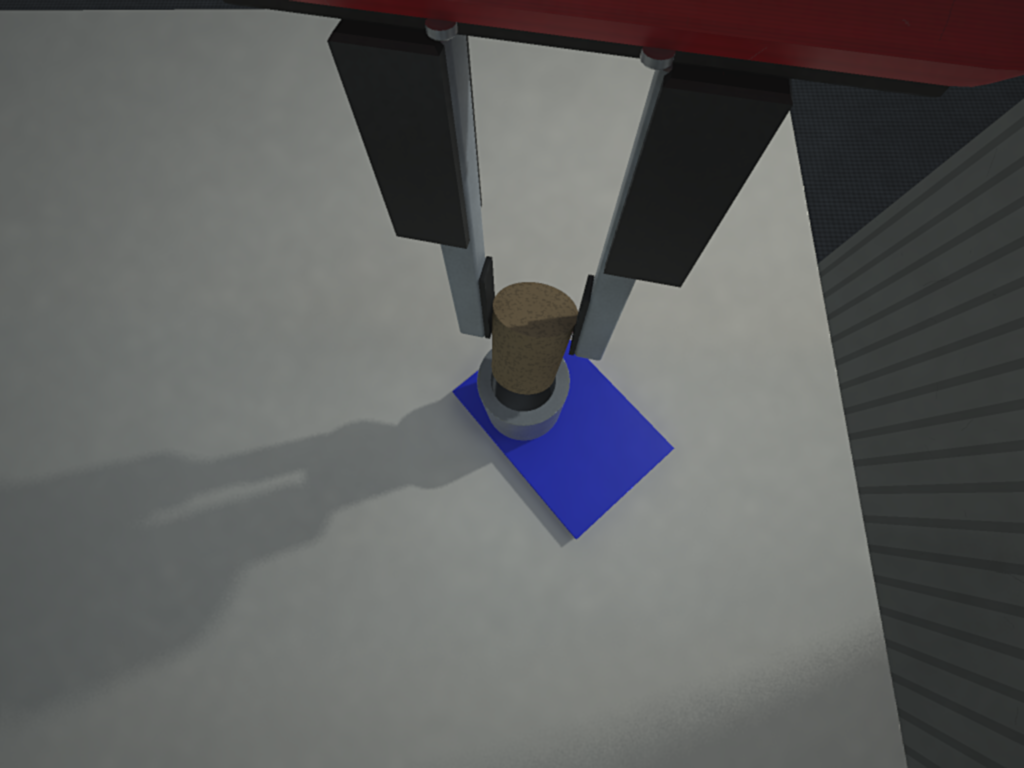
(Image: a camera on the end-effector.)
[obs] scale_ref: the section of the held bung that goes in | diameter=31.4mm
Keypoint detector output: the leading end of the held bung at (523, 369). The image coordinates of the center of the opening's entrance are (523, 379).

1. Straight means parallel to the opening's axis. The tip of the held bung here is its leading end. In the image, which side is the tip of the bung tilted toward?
Left

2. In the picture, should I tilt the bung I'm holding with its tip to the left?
No

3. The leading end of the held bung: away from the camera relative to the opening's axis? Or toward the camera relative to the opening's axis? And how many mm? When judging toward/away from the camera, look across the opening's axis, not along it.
away, 0.1 mm

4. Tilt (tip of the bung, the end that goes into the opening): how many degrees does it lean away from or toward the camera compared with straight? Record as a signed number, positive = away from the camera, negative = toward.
-24.6°

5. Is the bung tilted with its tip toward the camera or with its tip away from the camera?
It's tilted 24.6° with its tip toward the camera.

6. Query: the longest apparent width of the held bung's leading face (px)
64 px

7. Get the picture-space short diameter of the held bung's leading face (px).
47 px

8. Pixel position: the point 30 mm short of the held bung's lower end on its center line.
(533, 318)

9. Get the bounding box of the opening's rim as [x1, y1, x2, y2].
[490, 349, 555, 411]

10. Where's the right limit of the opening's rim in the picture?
(555, 379)

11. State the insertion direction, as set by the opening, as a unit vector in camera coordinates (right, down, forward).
[0.03, 0.27, 0.96]

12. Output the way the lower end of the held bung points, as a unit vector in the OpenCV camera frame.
[-0.11, 0.64, 0.76]

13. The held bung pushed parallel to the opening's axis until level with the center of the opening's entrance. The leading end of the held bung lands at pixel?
(523, 379)

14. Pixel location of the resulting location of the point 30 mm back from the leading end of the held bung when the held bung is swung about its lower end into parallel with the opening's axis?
(523, 345)

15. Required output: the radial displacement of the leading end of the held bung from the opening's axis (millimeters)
0.3 mm
